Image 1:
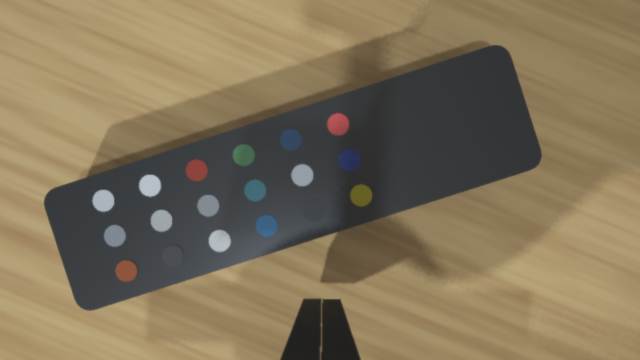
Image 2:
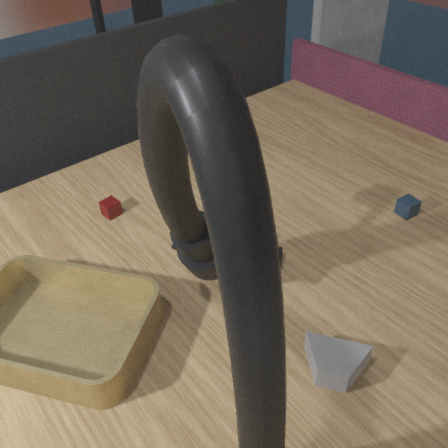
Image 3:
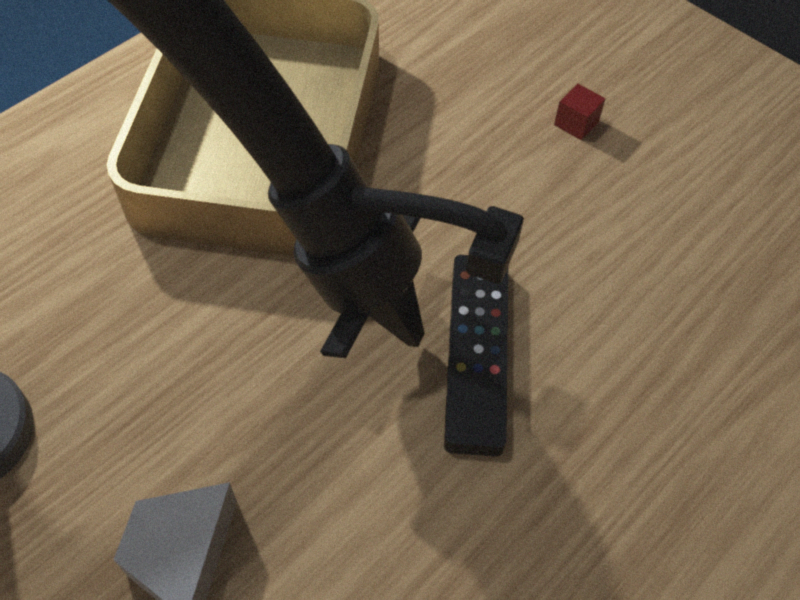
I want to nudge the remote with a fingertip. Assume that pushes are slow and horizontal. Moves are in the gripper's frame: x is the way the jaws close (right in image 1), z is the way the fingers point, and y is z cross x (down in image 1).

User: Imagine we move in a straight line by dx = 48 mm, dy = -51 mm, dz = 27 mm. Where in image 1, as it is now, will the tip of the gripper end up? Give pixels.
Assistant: (464, 140)

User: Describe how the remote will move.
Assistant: It slides, and turns counterclockwise by about 10° (seen from above).

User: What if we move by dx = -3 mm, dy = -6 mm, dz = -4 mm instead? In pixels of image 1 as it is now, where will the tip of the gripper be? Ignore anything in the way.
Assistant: (313, 301)
